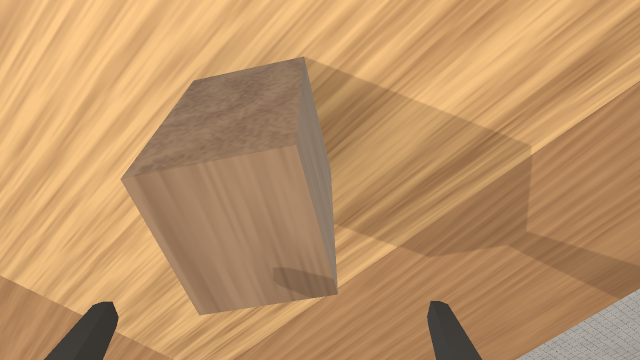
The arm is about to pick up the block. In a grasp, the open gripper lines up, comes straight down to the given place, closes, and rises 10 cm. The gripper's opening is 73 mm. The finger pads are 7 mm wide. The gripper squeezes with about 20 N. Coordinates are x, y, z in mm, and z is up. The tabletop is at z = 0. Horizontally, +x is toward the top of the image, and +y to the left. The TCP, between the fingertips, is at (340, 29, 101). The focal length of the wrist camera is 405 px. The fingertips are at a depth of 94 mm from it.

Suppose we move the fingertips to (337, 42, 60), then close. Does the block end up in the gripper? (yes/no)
yes

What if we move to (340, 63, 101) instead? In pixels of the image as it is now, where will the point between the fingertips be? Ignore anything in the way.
(127, 310)

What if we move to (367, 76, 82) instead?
(73, 167)

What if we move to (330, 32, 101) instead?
(265, 334)
